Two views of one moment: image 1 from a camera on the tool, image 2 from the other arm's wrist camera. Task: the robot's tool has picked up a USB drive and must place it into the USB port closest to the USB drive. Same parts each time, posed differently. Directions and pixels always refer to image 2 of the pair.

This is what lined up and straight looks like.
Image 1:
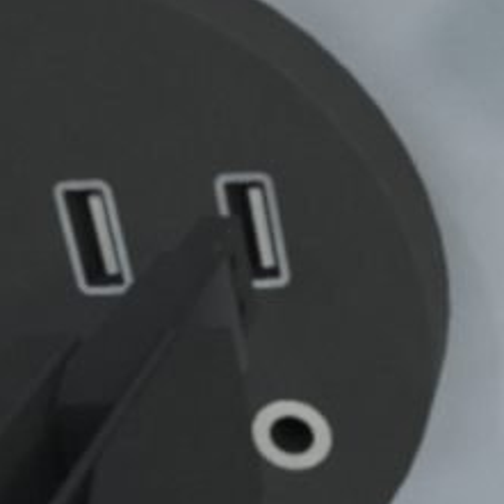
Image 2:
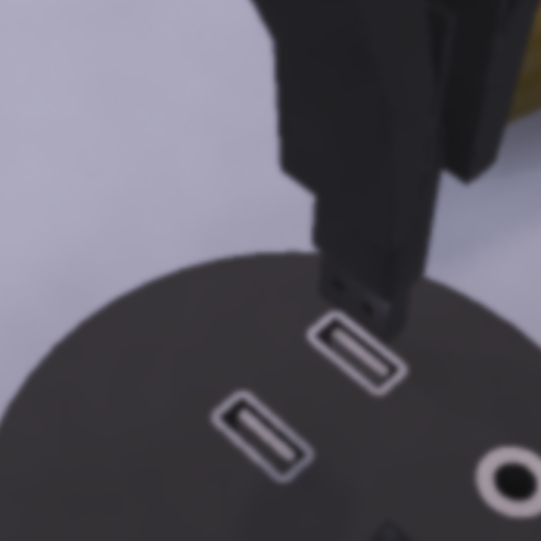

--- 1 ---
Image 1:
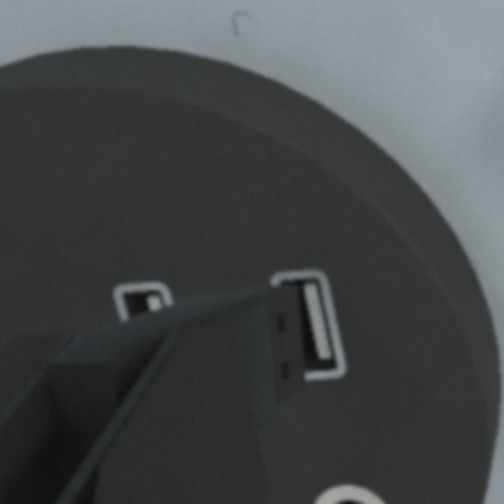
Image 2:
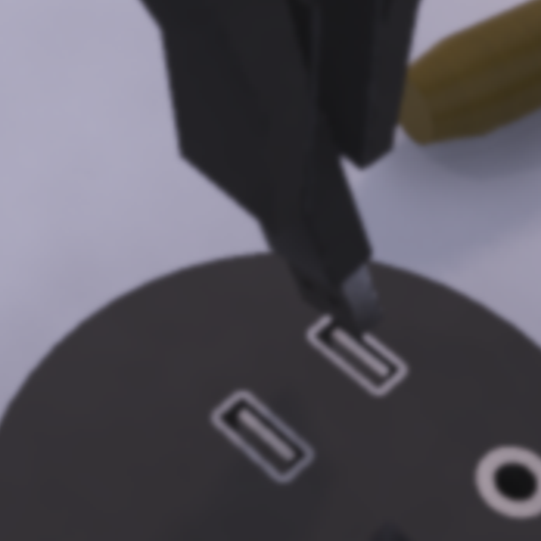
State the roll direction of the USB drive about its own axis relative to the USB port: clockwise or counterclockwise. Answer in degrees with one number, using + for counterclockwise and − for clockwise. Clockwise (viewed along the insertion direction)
-2
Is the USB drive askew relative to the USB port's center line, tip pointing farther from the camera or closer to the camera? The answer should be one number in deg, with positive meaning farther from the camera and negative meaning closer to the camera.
-4
